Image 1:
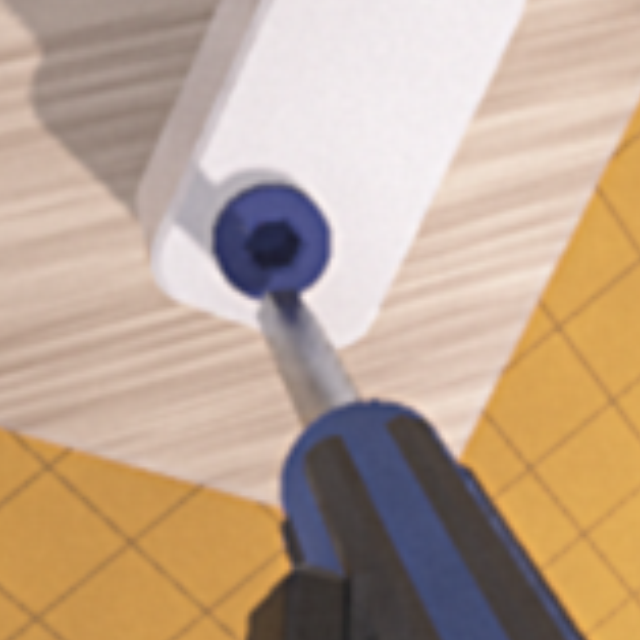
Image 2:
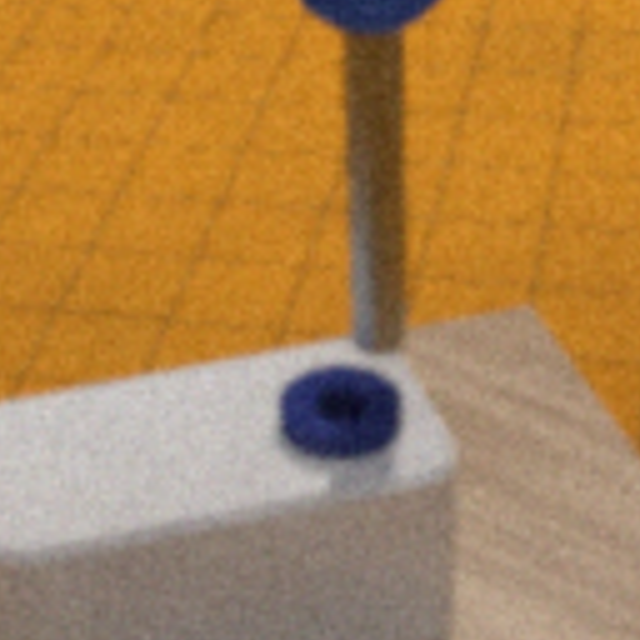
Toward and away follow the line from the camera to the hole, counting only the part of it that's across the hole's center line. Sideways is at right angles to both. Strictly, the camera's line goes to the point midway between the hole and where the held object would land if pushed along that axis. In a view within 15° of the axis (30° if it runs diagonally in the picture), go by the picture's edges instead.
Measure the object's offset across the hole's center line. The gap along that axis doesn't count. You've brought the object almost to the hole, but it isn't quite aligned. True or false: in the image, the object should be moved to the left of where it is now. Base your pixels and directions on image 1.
False

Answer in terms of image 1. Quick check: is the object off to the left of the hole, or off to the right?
It's off to the left.

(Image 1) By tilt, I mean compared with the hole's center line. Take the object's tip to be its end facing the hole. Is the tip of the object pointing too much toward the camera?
No

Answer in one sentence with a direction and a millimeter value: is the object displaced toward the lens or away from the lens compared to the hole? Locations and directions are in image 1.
It is displaced 8 mm away from the lens.

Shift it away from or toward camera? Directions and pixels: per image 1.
Toward

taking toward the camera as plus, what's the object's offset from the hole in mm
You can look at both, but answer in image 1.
-8 mm
